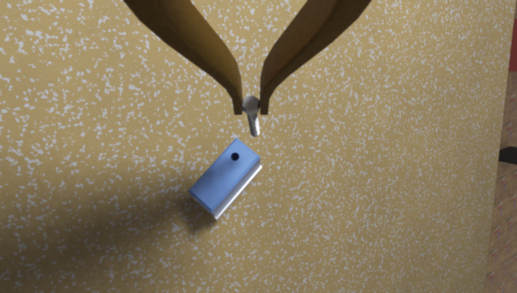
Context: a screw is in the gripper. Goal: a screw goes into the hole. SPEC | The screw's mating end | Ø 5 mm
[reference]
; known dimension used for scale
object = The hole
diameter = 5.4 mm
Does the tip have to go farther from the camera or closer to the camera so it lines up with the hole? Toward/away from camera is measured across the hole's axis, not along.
Closer
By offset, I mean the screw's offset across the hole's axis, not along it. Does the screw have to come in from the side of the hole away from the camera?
Yes
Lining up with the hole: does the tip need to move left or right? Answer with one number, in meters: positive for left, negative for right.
0.0130
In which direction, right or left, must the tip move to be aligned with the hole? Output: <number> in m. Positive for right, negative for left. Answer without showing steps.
-0.0130
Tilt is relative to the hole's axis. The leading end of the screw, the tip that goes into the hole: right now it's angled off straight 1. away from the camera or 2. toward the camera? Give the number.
2
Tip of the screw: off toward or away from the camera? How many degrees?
Toward, 3°
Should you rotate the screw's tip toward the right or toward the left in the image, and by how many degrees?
Toward the left, 3°
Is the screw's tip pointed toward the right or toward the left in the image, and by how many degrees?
Toward the right, 3°
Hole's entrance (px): [235, 156]
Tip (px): [254, 133]
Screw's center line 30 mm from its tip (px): [251, 108]
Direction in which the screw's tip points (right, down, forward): [0.07, 0.34, 0.94]
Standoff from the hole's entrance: 0.0295 m
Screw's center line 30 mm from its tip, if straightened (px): [254, 111]
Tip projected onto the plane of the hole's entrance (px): [254, 148]
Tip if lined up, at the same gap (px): [231, 141]
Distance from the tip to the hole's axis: 0.0135 m
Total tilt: 4 deg
